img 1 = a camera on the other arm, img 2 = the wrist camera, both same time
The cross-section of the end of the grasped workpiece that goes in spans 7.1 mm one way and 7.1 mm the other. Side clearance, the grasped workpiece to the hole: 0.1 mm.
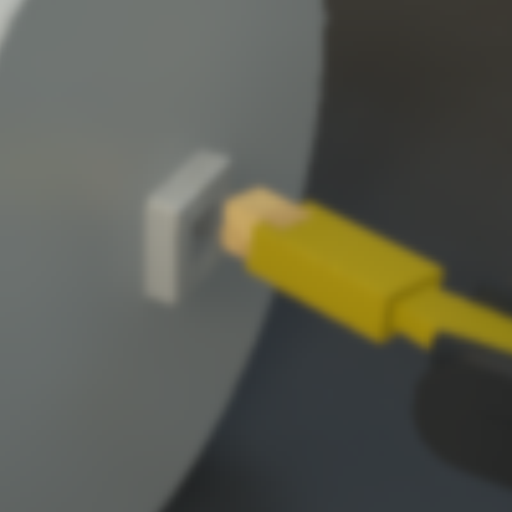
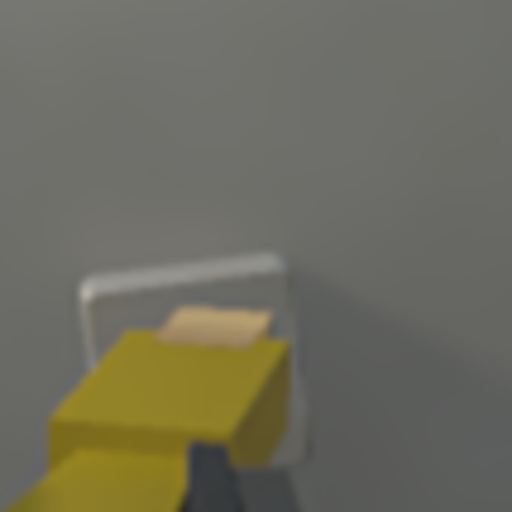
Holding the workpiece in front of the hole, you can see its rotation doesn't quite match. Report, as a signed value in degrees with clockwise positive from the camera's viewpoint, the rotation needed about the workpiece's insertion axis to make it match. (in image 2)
-8 degrees

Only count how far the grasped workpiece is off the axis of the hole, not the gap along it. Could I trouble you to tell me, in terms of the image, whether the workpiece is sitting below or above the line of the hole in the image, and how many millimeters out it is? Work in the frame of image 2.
Above, 3.1 mm

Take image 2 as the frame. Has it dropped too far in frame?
No

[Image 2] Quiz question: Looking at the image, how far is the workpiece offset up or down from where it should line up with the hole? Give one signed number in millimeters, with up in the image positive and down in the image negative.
+3.1 mm

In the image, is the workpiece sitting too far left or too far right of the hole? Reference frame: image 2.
Right

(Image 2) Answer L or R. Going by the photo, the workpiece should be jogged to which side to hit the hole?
L

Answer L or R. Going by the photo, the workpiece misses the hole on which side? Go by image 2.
R

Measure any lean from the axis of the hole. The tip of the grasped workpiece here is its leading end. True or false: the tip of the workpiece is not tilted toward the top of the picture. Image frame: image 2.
False

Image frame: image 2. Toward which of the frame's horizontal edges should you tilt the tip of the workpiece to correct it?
Toward the bottom edge

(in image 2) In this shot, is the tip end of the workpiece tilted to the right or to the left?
It's tilted to the right.

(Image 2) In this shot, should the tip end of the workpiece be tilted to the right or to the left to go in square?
It should be tilted to the left.

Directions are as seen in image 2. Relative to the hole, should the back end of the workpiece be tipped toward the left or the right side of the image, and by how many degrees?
Toward the right side, 15 degrees
